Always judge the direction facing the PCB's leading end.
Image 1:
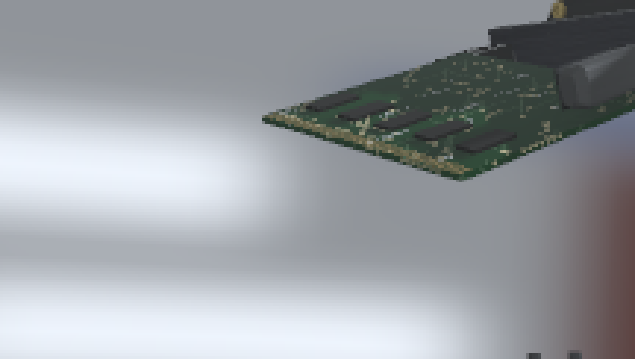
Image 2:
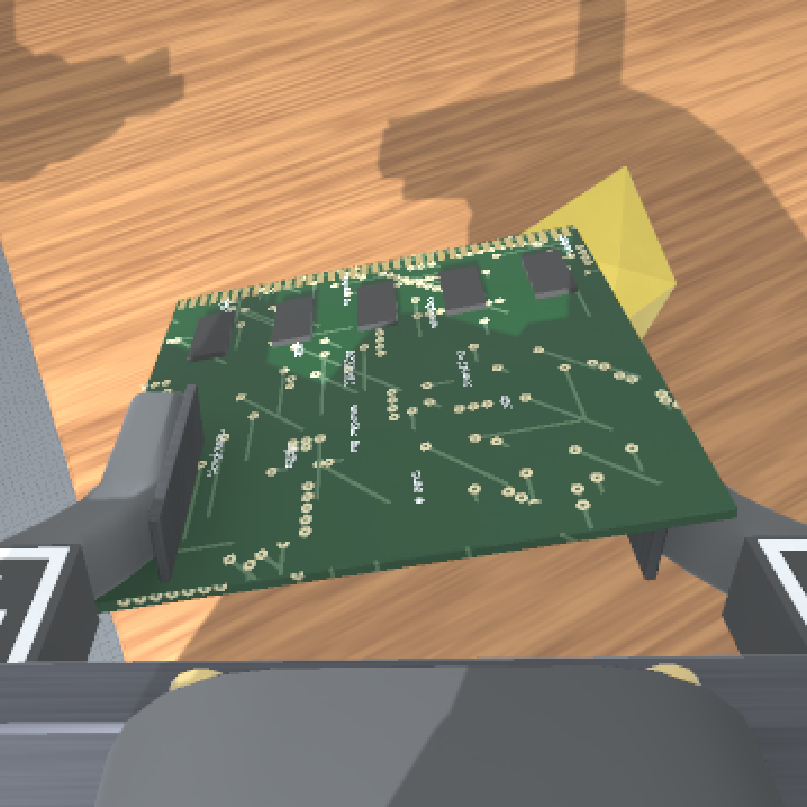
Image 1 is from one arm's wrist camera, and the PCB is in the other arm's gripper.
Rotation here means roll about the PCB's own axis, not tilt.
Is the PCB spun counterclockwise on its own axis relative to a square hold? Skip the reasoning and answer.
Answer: no
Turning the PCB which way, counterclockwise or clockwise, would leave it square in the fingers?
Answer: counterclockwise
